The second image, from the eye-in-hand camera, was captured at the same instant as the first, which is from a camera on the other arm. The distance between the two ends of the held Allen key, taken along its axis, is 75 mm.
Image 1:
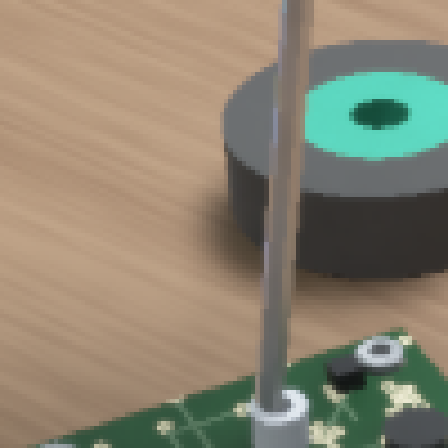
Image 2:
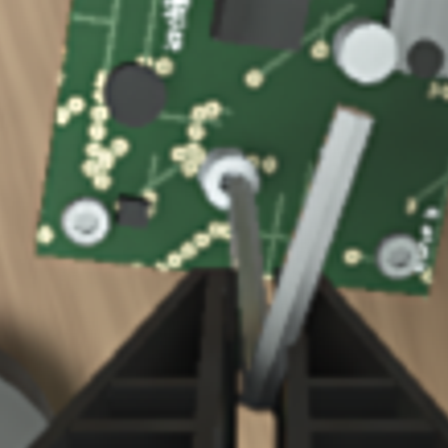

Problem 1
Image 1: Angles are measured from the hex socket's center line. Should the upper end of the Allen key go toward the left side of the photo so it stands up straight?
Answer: Yes
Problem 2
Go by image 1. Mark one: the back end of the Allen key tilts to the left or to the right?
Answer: right
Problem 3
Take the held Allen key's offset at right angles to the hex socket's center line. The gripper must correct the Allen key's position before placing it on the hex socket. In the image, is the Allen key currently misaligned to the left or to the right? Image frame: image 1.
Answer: To the left
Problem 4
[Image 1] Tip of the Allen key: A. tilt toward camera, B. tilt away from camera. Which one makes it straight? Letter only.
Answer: B
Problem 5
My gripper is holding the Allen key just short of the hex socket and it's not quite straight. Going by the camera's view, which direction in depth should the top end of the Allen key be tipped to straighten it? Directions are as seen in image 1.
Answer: Toward the camera
